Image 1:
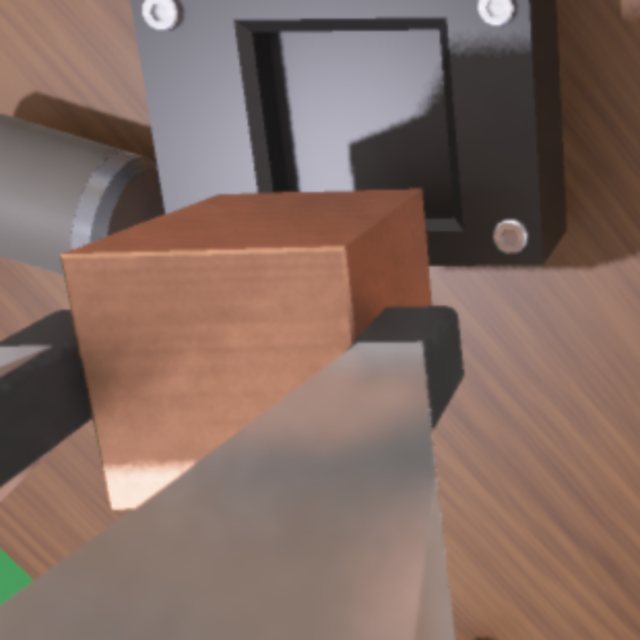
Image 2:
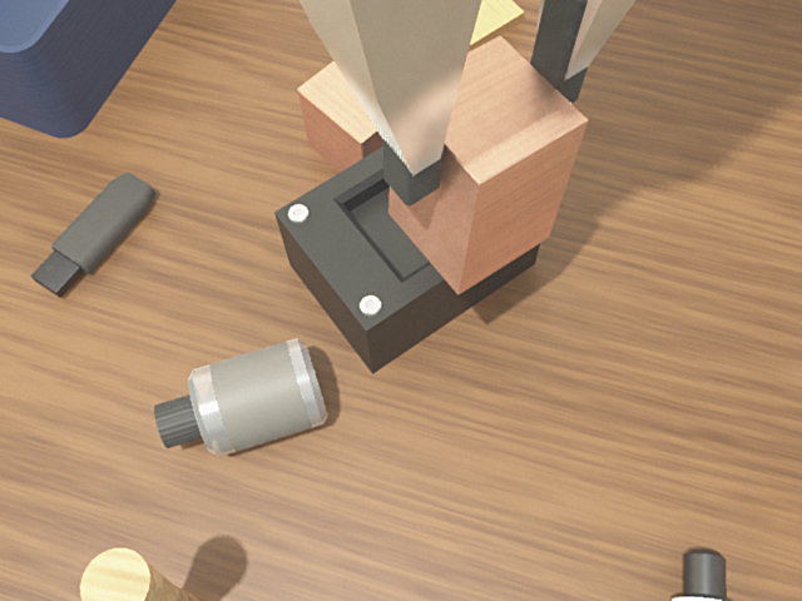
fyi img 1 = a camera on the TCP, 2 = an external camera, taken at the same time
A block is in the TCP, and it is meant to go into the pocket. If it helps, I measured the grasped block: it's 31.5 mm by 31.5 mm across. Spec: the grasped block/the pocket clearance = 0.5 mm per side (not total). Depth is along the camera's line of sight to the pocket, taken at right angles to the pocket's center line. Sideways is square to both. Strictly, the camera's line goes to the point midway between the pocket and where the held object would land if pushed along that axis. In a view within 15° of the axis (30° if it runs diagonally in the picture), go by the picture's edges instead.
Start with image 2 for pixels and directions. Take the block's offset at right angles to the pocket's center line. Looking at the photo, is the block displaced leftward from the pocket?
No
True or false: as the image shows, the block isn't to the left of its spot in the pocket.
True
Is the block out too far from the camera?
No
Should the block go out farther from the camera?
Yes
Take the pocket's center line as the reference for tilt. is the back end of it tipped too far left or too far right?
right
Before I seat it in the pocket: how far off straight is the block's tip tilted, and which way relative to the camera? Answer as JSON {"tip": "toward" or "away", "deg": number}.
{"tip": "toward", "deg": 3.1}
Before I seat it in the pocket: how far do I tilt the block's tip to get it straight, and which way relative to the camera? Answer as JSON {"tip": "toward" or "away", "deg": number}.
{"tip": "away", "deg": 3.1}
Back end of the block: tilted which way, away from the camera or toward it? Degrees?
Away from the camera, 3.1°
